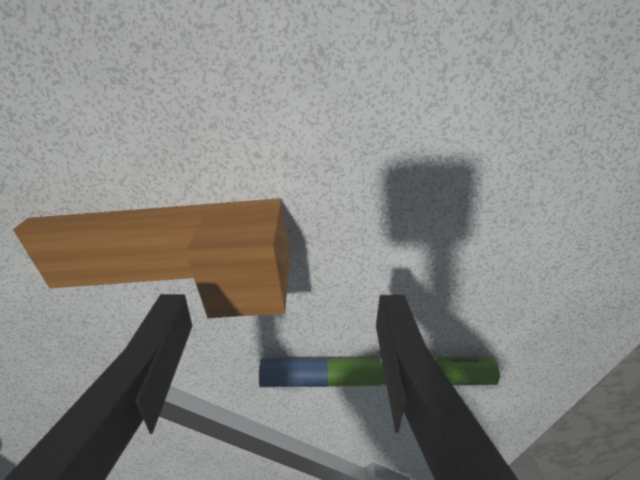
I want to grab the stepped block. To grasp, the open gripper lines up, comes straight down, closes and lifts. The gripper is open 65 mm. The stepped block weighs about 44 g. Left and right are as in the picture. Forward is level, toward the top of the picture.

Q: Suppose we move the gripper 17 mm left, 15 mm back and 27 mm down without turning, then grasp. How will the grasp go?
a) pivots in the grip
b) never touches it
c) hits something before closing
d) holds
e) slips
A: d

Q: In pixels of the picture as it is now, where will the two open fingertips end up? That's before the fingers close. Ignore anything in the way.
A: (173, 292) and (325, 292)

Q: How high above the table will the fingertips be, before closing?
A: 29 mm

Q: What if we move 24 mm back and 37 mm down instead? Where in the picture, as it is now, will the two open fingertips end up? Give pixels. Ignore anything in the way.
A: (221, 291) and (361, 291)

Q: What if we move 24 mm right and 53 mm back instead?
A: (269, 402) and (422, 401)
